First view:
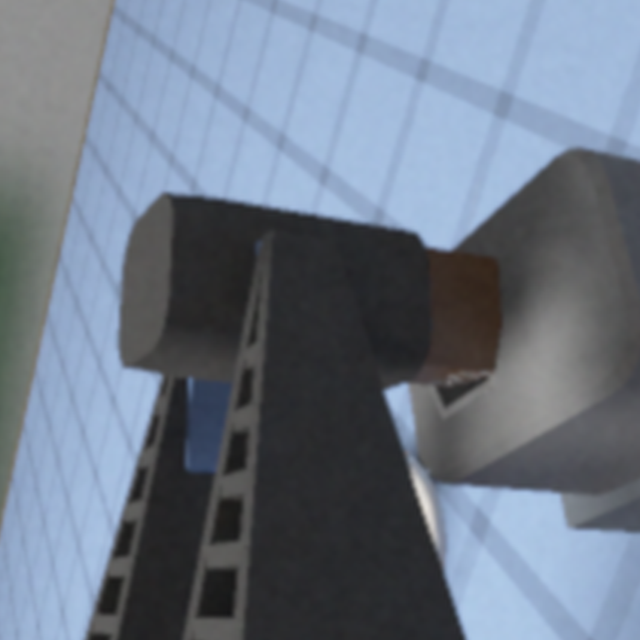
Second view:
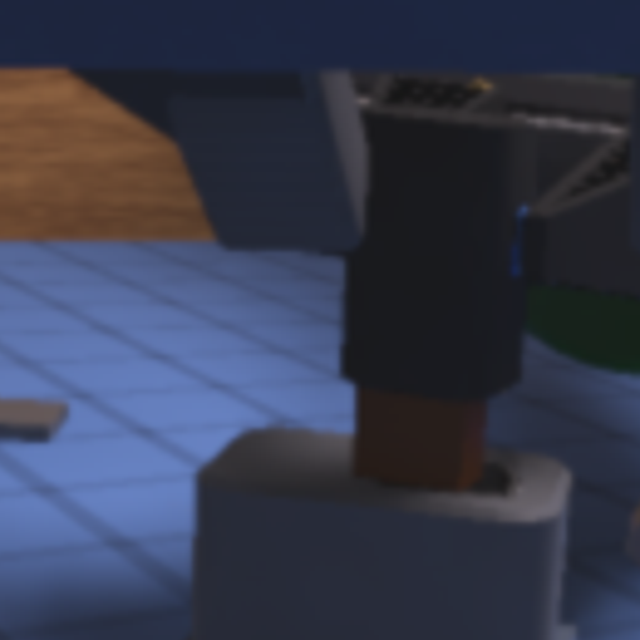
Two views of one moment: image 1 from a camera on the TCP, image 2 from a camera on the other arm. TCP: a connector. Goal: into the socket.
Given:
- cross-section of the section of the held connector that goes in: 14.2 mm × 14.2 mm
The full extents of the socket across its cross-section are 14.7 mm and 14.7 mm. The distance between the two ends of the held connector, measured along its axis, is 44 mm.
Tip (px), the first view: (470, 326)
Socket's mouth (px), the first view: (457, 342)
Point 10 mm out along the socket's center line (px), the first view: (389, 334)
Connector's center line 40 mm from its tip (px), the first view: (173, 285)
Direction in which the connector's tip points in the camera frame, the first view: [0.93, 0.14, 0.35]
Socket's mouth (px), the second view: (454, 475)
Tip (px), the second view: (425, 472)
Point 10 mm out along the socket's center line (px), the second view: (459, 397)
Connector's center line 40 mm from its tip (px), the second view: (446, 146)
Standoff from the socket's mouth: 0.1 mm
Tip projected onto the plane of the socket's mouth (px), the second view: (425, 473)
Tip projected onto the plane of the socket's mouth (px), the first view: (471, 326)

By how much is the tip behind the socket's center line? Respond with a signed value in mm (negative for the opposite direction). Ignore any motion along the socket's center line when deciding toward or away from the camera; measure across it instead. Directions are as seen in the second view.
-0.2

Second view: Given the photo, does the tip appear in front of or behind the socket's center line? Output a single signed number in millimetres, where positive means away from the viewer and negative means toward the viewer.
-0.2

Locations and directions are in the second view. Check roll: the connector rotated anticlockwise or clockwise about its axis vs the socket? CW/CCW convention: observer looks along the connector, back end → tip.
Clockwise

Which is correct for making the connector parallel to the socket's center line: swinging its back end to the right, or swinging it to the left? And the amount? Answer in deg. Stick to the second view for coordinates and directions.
0°

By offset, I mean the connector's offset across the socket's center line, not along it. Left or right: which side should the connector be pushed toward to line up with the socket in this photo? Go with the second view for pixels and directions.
right

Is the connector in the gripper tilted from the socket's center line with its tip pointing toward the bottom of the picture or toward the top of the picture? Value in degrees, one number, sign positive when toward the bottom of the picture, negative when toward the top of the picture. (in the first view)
0
